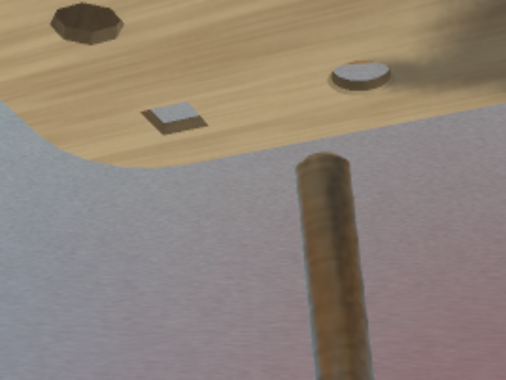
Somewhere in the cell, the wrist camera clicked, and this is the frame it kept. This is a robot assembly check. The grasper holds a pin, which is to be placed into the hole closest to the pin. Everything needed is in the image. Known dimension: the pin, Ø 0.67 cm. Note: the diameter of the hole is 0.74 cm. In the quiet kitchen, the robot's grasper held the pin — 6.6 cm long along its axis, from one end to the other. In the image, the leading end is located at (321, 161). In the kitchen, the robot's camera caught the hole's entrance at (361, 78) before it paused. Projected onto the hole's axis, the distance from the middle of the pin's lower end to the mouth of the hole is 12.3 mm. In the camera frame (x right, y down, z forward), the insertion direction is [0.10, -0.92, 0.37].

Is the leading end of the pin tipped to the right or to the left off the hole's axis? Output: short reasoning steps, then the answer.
Leading end at (321, 161)
20 mm back along its center line: (337, 310)
If it were straight, that would be at (319, 310)
The difference has a component of 18.1 px to the right
At about 8.71 px/mm, that's 18.1 / 8.71 = 2.1 mm
Its back end leans asin(2.1 / 20) = 6° that way, so its leading end points to the left
Final answer: Left
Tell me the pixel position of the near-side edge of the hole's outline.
(361, 63)
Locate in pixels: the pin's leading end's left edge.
(302, 163)
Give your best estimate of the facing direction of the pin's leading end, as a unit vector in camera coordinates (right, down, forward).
[0.00, -0.92, 0.38]
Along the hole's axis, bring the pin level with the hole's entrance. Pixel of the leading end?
(322, 75)
